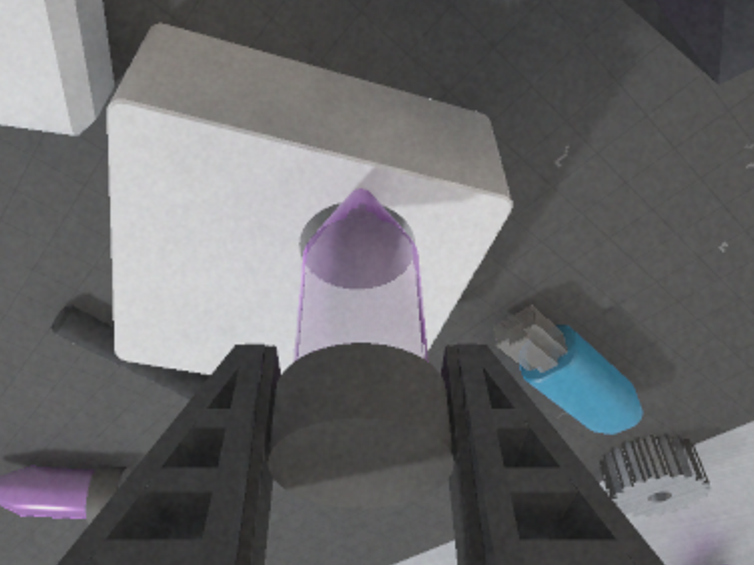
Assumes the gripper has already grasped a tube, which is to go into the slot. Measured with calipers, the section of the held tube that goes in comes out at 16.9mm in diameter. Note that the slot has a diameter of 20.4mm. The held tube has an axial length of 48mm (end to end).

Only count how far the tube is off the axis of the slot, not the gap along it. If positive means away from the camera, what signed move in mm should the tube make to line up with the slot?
+11 mm
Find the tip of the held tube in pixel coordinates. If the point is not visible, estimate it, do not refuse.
(360, 199)
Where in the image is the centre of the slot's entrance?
(357, 248)
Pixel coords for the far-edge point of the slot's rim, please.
(357, 289)
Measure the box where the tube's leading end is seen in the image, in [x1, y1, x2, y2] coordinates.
[348, 188, 373, 210]
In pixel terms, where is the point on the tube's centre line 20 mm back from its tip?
(360, 286)
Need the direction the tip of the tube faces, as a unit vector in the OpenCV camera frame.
[0.00, -0.76, 0.65]
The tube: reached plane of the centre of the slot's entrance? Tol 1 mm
yes
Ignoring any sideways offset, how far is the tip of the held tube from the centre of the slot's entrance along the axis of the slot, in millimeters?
0 mm
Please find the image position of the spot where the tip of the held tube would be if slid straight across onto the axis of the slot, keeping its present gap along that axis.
(357, 249)
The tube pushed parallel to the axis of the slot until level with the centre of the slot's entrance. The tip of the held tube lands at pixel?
(360, 198)
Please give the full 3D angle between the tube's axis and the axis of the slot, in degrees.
0
